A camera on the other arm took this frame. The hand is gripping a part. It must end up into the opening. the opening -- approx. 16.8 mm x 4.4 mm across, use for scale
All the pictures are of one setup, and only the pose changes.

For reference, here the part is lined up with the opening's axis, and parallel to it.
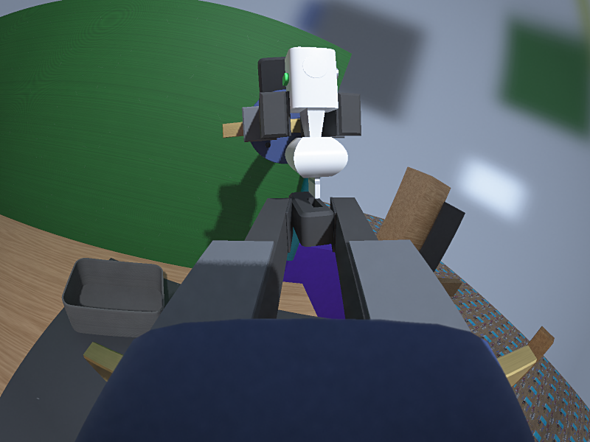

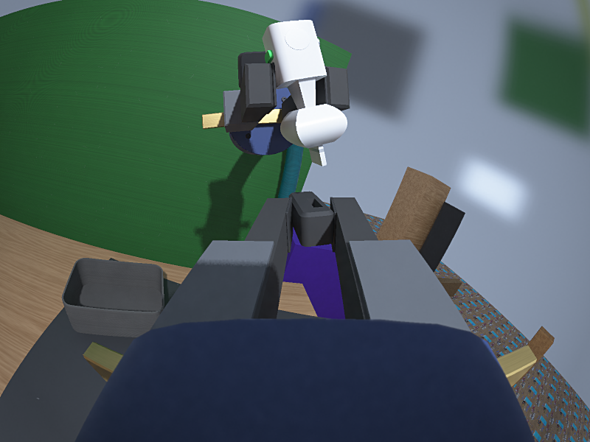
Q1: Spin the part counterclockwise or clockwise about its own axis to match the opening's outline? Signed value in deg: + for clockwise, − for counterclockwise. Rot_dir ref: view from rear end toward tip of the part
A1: 6
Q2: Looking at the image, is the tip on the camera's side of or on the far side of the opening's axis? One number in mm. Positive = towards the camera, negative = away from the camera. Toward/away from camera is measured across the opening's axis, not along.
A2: -4.5
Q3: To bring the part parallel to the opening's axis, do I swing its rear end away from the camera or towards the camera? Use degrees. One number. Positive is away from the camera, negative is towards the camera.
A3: 7
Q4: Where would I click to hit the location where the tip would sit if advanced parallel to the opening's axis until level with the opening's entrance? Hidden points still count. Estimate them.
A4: [319, 200]
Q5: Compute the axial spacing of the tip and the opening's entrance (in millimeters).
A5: 19.2 mm

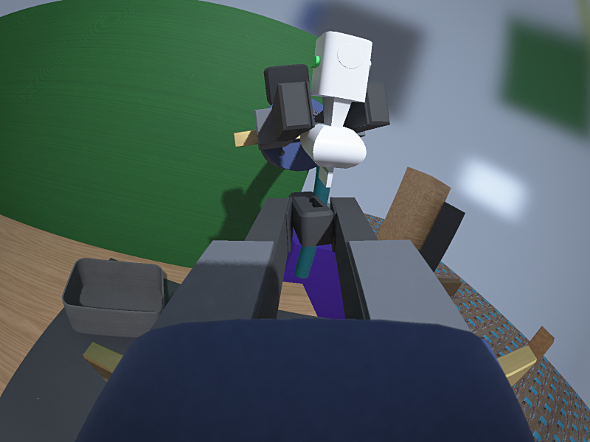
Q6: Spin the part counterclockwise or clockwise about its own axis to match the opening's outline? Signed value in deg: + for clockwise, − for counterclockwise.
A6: 0
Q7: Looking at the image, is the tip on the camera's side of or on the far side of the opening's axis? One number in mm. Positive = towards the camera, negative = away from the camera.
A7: -1.8
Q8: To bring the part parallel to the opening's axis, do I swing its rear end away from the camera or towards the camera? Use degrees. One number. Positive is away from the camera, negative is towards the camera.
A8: 8
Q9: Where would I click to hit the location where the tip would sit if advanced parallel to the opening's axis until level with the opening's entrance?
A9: [324, 201]
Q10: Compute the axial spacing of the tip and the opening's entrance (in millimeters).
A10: 10.0 mm

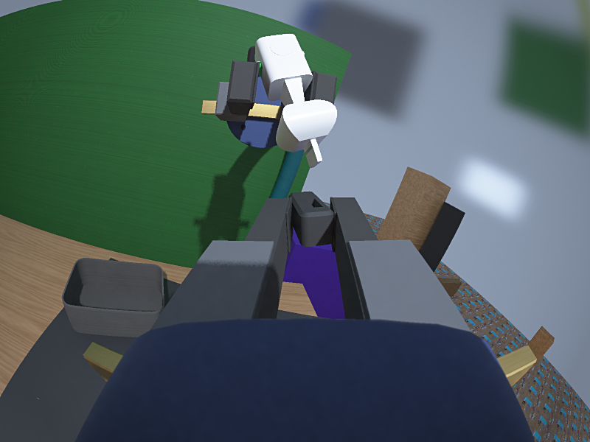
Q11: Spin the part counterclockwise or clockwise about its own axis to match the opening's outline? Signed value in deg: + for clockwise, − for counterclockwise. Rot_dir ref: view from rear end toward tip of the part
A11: 4
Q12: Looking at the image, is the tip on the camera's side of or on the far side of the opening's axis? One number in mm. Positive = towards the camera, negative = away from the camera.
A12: 4.8
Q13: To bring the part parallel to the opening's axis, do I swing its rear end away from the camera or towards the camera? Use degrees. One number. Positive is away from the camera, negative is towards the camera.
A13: -15
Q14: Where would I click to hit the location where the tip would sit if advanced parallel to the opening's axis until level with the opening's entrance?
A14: [316, 205]
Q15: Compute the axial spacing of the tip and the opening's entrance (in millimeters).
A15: 19.7 mm

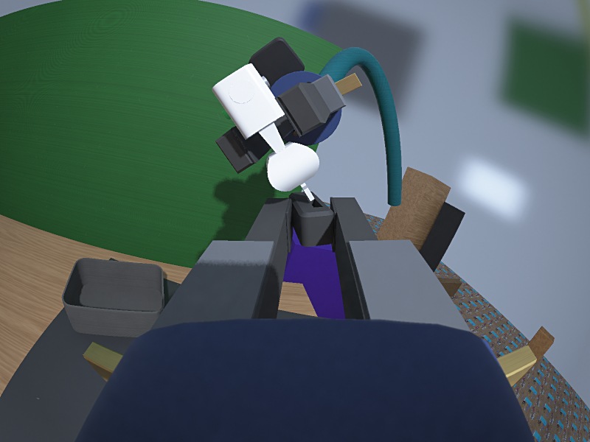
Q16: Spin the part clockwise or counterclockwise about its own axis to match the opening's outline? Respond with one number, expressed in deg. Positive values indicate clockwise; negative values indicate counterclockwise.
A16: -2
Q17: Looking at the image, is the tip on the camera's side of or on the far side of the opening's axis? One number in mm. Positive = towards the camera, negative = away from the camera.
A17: -3.8
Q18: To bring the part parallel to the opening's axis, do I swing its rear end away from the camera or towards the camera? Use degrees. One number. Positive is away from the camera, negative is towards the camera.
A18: 8
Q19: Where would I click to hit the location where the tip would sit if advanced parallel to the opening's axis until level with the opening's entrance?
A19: [309, 200]
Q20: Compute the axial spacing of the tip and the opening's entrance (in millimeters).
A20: 2.3 mm

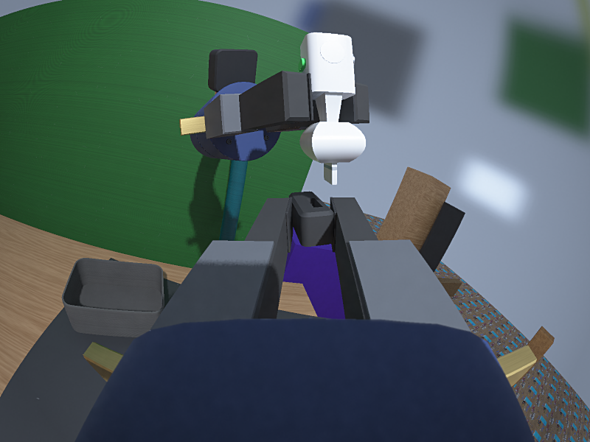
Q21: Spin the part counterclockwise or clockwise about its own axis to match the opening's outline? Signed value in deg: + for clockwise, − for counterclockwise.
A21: -1
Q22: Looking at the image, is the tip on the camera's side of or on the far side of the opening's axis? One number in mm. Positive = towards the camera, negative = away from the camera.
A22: 0.8
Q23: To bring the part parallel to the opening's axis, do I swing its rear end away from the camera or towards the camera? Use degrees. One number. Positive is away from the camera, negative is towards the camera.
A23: 0
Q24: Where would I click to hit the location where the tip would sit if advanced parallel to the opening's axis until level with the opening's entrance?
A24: [330, 202]
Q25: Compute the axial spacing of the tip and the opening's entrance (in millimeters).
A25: 10.6 mm

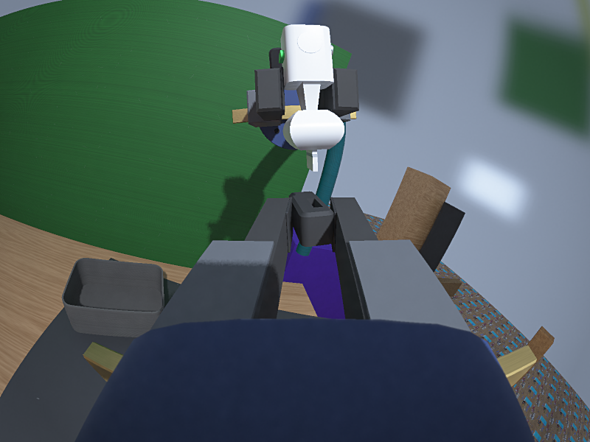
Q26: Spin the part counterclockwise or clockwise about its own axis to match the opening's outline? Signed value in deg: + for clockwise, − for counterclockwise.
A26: -1
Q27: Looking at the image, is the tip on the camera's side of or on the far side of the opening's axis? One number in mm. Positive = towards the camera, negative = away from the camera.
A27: -2.0
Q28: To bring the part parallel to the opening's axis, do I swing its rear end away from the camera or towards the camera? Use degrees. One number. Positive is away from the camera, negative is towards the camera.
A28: 1
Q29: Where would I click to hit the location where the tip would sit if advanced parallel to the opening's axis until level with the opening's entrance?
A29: [312, 201]
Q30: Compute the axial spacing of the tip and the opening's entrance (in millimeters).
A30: 16.6 mm

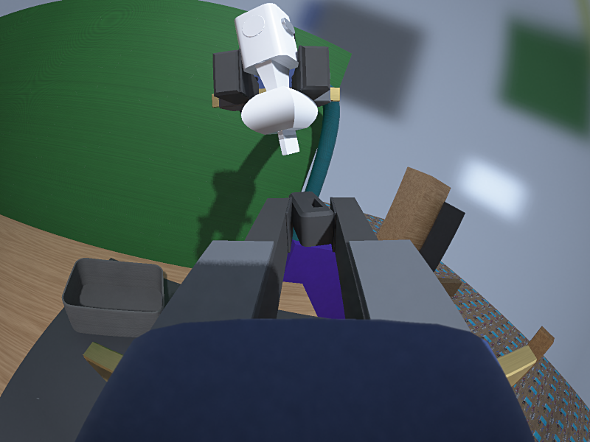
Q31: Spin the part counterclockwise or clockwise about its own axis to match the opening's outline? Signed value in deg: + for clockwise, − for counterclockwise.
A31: -31
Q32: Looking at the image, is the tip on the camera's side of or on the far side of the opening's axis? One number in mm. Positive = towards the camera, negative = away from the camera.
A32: 7.5
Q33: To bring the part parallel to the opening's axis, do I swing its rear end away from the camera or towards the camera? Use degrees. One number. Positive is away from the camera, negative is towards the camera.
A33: -2
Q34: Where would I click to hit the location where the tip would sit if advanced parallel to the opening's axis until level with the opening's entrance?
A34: [294, 207]
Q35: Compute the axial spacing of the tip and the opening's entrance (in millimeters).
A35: 25.6 mm
